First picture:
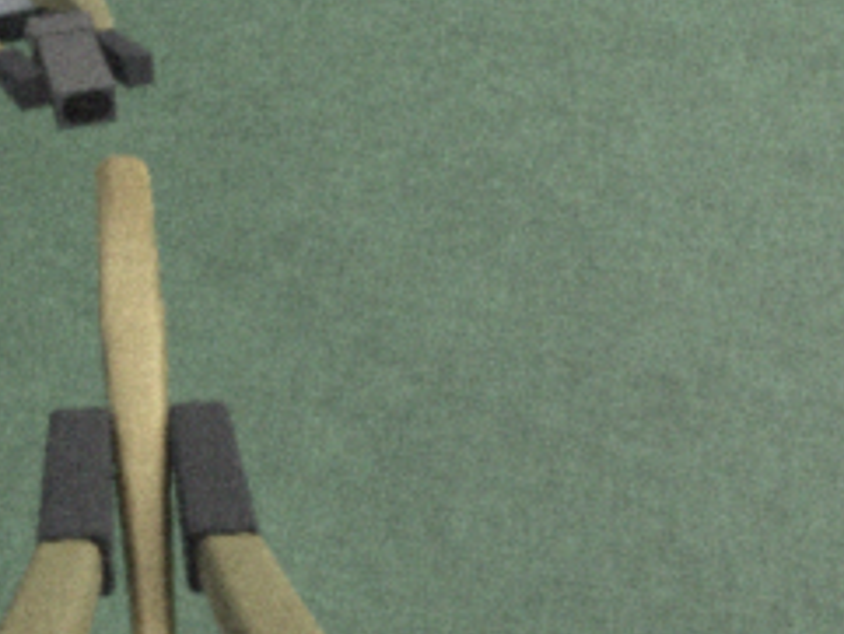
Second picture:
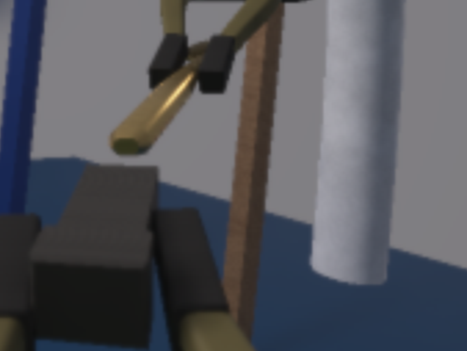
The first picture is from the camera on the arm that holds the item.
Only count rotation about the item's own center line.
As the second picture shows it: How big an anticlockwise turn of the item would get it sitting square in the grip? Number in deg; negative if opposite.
-9

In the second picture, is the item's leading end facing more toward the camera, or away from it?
Toward
